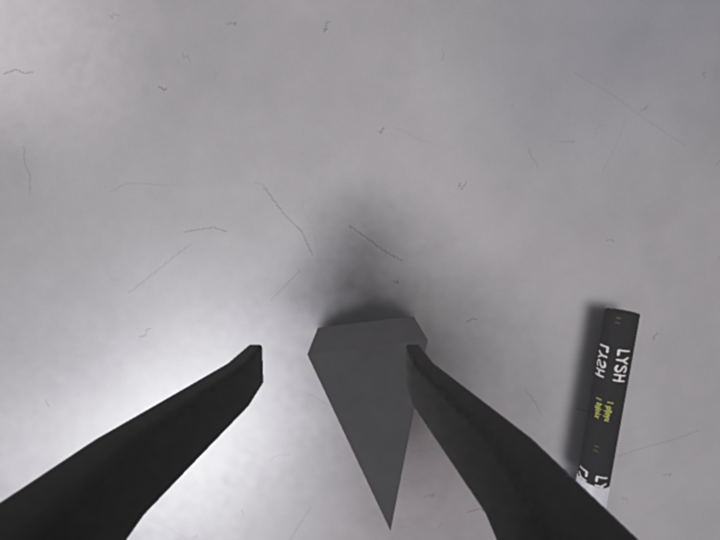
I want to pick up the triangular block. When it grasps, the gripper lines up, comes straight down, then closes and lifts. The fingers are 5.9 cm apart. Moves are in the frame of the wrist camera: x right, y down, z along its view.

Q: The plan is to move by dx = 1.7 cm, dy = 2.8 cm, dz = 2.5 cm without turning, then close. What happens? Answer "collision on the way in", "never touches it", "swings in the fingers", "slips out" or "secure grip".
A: secure grip

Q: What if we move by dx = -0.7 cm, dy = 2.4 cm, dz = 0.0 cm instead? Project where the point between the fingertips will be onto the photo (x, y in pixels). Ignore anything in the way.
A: [316, 422]

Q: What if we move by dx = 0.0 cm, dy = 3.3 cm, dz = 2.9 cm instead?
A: [338, 415]
